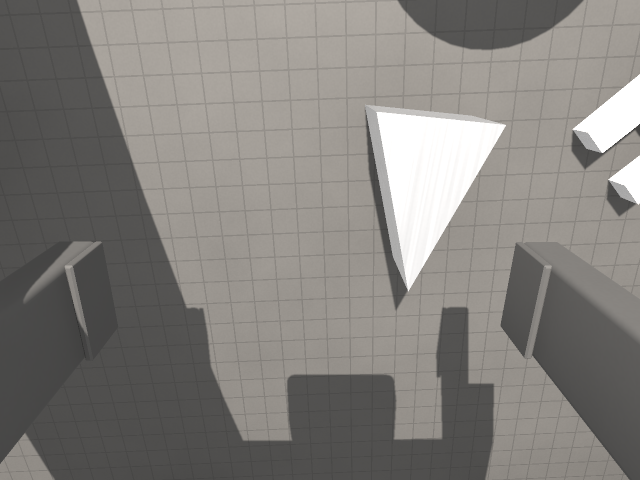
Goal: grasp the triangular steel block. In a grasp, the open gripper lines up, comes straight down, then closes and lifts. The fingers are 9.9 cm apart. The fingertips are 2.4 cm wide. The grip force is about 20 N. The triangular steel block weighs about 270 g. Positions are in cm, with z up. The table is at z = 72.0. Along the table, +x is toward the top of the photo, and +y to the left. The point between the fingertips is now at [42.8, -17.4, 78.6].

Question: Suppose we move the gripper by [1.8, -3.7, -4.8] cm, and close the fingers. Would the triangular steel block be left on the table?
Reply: No.
